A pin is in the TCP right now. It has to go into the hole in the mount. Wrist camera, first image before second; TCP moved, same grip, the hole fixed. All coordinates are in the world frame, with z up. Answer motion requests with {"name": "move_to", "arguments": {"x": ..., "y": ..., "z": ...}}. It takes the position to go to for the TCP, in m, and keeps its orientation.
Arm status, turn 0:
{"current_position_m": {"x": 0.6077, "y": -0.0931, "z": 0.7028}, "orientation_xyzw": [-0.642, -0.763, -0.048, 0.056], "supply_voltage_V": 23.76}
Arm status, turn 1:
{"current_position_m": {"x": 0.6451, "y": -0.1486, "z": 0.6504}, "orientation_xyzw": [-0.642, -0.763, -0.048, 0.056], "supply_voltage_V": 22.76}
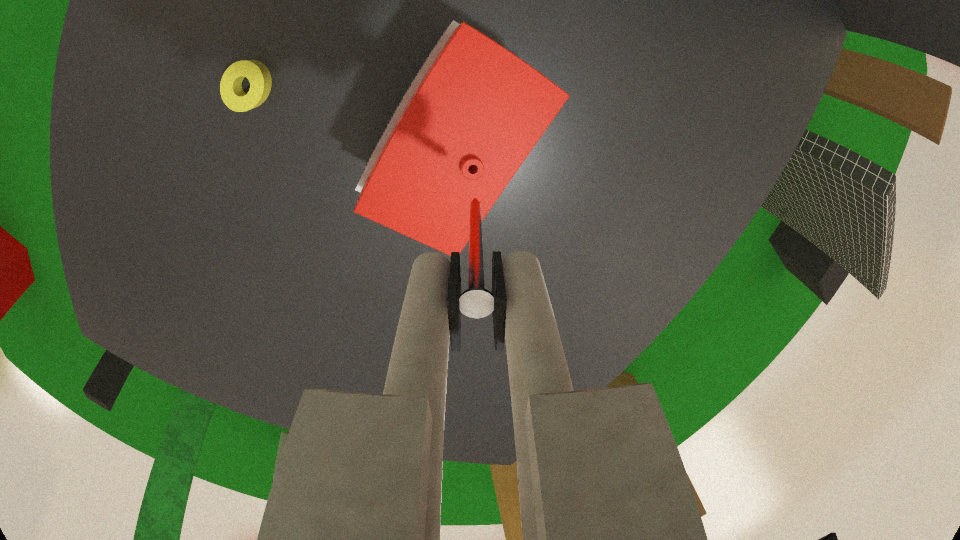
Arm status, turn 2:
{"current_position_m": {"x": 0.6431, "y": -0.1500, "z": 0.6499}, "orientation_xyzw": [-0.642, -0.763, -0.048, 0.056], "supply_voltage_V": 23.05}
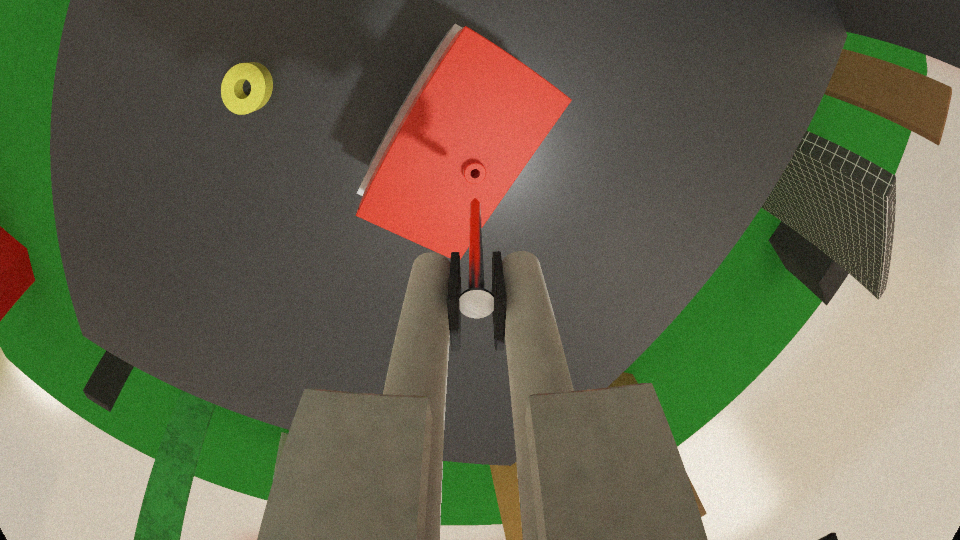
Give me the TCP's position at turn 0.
{"x": 0.6077, "y": -0.0931, "z": 0.7028}
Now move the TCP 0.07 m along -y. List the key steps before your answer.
Now at {"x": 0.6431, "y": -0.1500, "z": 0.6499}
Move by {"x": 0.0000, "y": -0.0700, "z": 0.0000}
x: 0.6431 + 0.0000 = 0.6431
y: -0.1500 - 0.0700 = -0.2200
z: 0.6499 + 0.0000 = 0.6499
=> {"name": "move_to", "arguments": {"x": 0.6431, "y": -0.2200, "z": 0.6499}}
